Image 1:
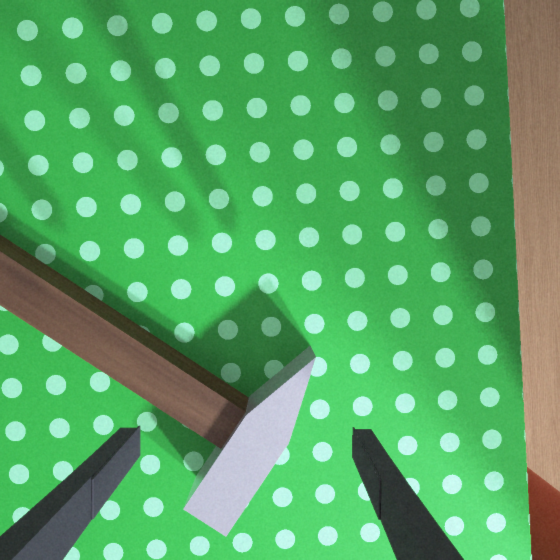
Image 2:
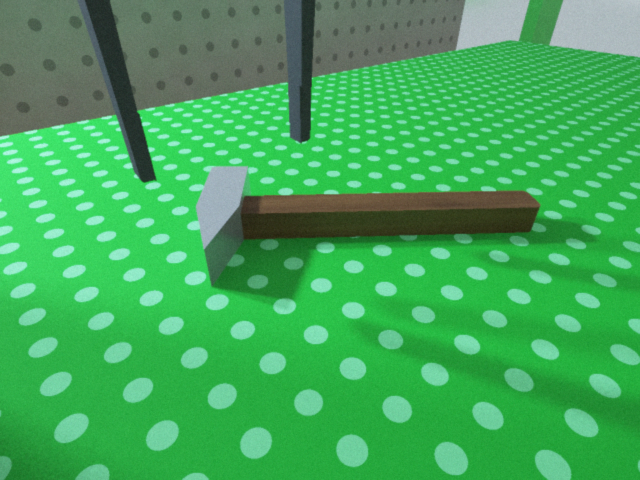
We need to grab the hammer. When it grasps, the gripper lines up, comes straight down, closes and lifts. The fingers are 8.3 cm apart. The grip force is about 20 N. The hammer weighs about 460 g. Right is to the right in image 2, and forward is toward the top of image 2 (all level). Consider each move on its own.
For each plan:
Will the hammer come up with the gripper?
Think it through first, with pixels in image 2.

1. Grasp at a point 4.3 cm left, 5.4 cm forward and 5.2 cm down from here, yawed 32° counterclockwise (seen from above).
Open fingertips: [155, 221] and [226, 171]
Their height above the table: 0.8 cm
Way in: clear.
Between the pads: nothing. They close 0.4 cm to the side of it.
Answer: No.

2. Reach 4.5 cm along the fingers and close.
Open fingertips: [172, 250] and [297, 206]
Their height above the table: 1.5 cm
Way in: a finger hits the hammer at [302, 205].
Answer: No.
